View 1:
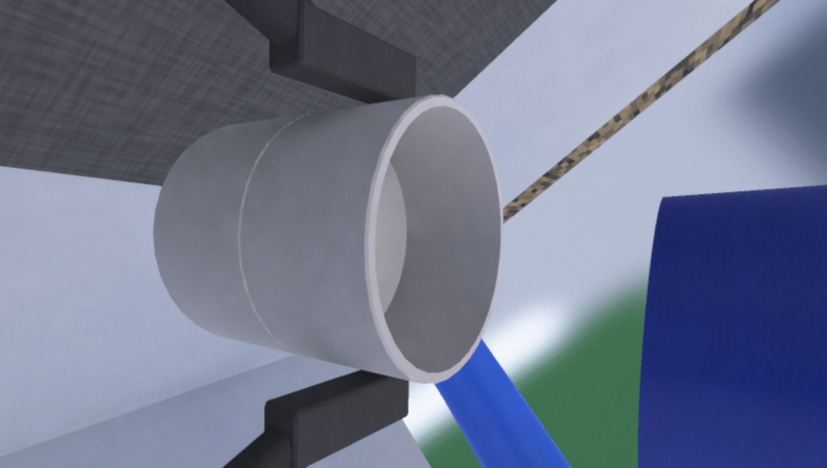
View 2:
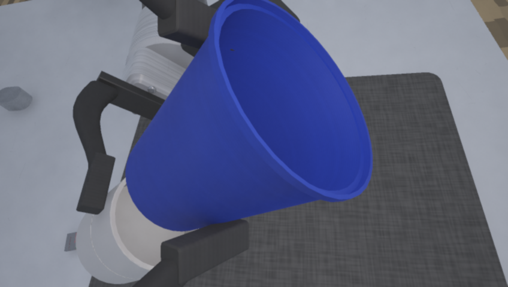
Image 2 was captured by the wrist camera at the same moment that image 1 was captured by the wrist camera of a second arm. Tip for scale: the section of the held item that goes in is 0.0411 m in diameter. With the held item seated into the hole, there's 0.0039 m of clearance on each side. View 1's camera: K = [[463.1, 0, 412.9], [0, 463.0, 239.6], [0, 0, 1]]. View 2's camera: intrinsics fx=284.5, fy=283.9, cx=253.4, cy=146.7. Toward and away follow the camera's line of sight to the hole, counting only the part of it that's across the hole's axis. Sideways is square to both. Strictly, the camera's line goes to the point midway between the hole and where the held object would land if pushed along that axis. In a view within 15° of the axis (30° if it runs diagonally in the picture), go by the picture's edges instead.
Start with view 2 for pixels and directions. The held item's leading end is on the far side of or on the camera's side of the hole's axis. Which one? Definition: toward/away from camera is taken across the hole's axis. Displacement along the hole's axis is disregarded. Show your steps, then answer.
View 2: tip at (179, 178), hole at (167, 213)
View 1: tip at (655, 339), hole at (452, 240)
Let g be the gap along the axis, d the offset away from view 2's camera, and s the offset downward in view 2
s ≈ -10.7 mm
In view 2 it looks 9.8 mm out along the axis: 0.5 g + 0.86 d + 0.06 s = 9.8
In view 1 it looks 29.6 mm out along the axis: 0.89 g - 0.31 d + 0.33 s = 29.6
Solving: g = 34.5 mm, d = -7.9 mm
=> camera's side

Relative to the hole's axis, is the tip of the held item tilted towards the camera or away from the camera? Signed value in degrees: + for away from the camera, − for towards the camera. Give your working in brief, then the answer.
Tip at (179, 178)
50 mm back along its center line: (266, 118)
If it were straight, that would be at (268, 119)
The difference has a component of 1.6 px towards the camera
At about 2.0 px/mm, that's 1.6 / 2.0 = 0.8 mm
Its back end leans asin(0.8 / 50) = 1° that way, so its tip points away from the camera
=> +1
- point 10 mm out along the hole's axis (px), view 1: (503, 242)
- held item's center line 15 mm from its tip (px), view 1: (788, 359)
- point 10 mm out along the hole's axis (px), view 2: (177, 208)
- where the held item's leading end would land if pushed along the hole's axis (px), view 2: (142, 202)
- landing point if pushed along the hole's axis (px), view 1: (444, 311)
